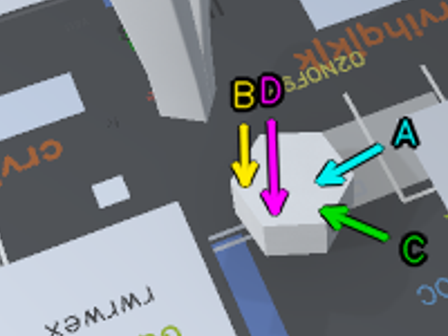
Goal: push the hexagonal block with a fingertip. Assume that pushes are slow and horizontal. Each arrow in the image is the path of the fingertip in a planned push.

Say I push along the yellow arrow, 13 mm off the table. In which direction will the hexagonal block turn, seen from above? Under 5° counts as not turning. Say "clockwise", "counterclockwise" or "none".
counterclockwise
